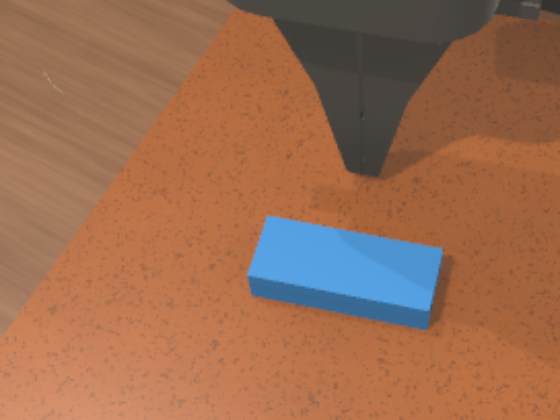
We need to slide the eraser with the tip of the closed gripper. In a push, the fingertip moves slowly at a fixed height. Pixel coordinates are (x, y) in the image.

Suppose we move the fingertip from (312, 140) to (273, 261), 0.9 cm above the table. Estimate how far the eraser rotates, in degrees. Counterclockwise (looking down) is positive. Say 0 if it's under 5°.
25
